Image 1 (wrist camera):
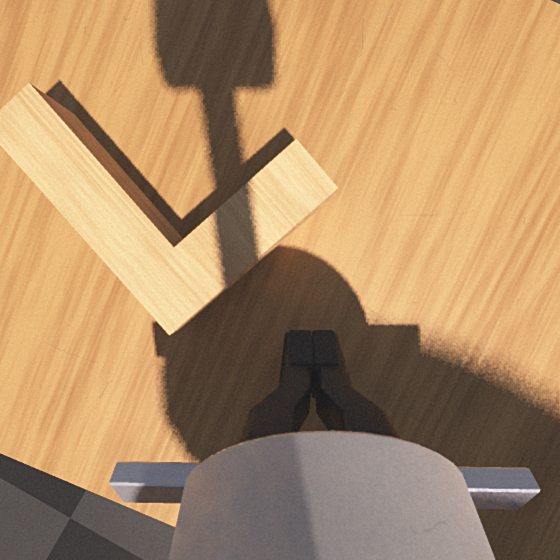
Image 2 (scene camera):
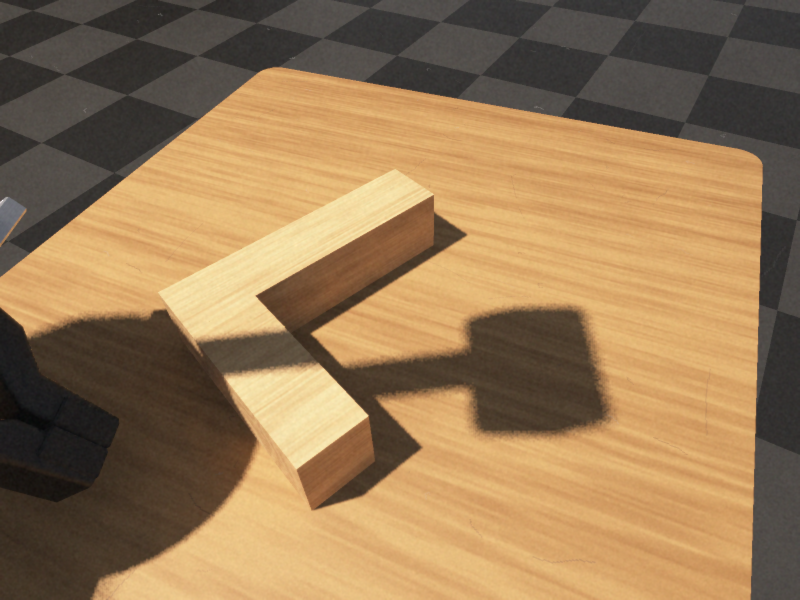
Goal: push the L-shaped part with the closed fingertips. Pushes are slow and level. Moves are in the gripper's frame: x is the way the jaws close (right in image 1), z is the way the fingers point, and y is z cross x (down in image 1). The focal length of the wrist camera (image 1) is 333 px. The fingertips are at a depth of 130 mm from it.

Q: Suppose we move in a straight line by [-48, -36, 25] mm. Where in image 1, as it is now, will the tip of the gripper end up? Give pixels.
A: [186, 236]

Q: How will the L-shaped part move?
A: It slides along with almost no turn.
